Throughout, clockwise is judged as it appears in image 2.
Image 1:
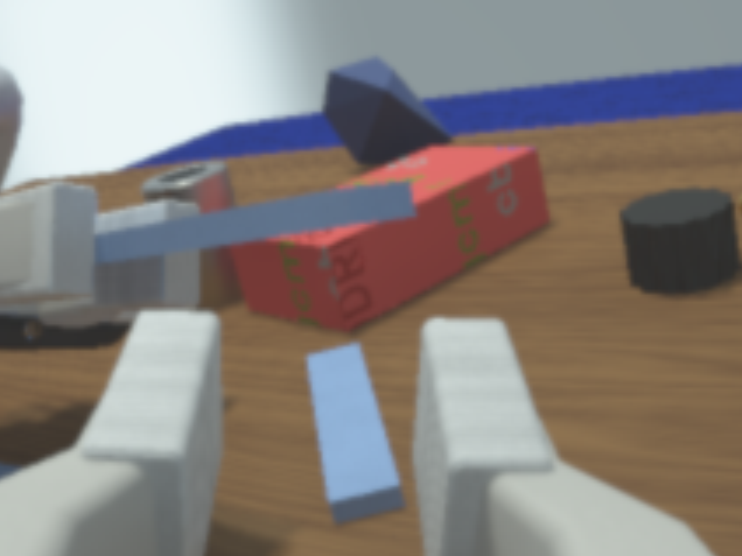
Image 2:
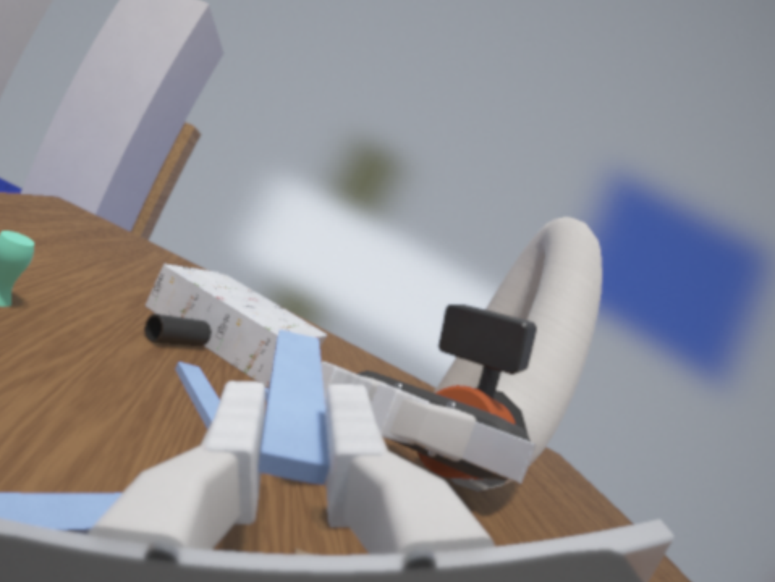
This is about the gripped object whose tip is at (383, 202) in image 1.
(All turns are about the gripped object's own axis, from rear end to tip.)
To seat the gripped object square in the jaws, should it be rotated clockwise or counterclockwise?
Counterclockwise
